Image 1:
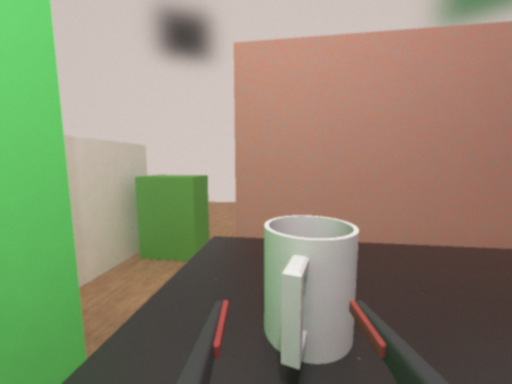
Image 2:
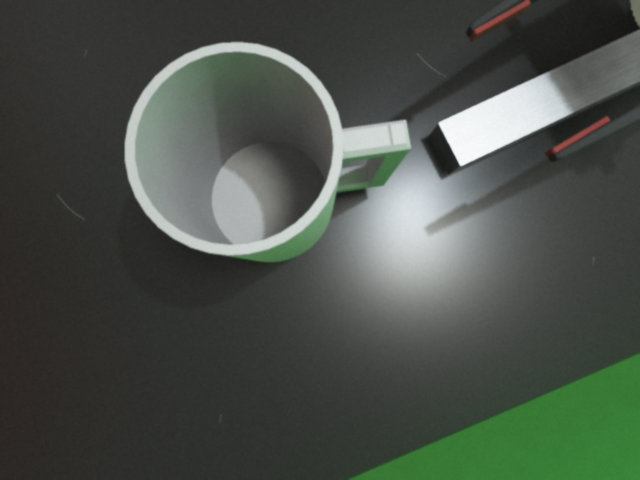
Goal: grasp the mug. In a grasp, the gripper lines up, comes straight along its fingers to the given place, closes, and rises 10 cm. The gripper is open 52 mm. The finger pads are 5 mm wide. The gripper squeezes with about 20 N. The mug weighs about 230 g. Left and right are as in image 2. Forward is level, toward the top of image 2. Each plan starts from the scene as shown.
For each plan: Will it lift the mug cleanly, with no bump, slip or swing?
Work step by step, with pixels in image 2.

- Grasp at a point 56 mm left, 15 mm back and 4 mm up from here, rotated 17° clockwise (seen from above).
Open fingertips: [348, 61] and [381, 194]
Their height above the table: 91 mm
Way in: clear.
Between the pads: nothing. They close 5 mm to the side of it.
Answer: No.

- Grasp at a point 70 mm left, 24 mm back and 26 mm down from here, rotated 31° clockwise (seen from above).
Open fingertips: [325, 230] and [327, 116]
Their height above the table: 62 mm
Way in: clear.
The fingers overlap it by 33 mm from their tips.
Width at the pads: 24 mm
Once gripped, the pads press on it head-on.
Weight: about 230 g
Center of mass: [271, 181]
The pads can hold that.
Answer: Yes.
